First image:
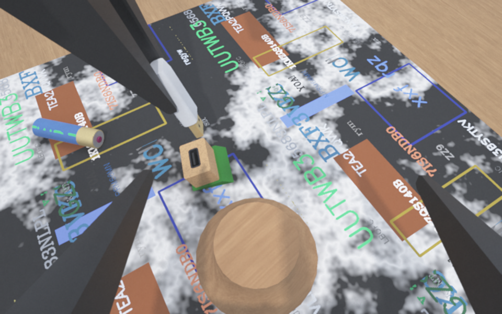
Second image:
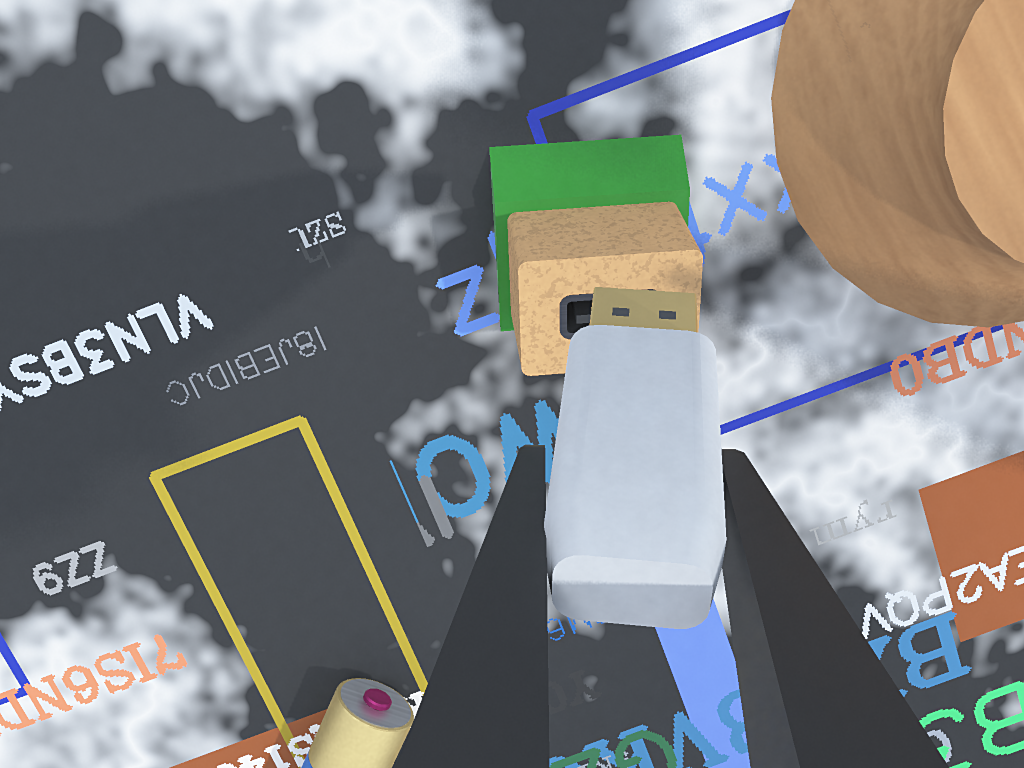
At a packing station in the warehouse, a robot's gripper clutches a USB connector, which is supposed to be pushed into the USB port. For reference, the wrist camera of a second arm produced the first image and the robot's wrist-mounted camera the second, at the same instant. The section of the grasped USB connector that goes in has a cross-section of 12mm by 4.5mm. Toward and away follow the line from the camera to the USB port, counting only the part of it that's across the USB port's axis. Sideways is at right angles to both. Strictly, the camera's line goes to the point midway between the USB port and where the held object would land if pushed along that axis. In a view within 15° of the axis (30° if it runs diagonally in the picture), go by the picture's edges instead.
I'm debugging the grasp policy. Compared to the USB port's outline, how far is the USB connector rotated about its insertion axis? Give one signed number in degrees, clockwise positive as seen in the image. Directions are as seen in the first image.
2°

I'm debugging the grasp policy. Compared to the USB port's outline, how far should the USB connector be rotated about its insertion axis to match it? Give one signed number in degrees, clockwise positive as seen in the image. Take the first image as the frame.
-2°

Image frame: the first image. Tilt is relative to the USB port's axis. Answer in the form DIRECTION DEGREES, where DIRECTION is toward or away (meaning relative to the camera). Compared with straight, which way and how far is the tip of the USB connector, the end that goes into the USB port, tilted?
toward 11
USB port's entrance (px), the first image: (194, 157)
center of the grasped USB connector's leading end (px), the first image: (200, 130)
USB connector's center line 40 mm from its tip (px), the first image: (164, 79)
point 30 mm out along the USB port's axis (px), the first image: (173, 136)
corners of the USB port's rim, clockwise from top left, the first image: (189, 151), (196, 148), (199, 164), (192, 167)
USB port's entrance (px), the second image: (610, 314)
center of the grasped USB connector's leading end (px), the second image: (643, 305)
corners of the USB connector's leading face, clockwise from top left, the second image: (594, 285), (696, 292), (693, 325), (592, 318)
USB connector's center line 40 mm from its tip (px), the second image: (633, 528)
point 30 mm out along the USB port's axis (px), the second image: (650, 431)
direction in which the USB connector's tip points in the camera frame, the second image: [0.12, -0.56, 0.82]
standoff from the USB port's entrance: 26.1 mm
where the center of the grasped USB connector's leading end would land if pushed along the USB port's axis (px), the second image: (608, 215)
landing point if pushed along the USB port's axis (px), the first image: (215, 149)
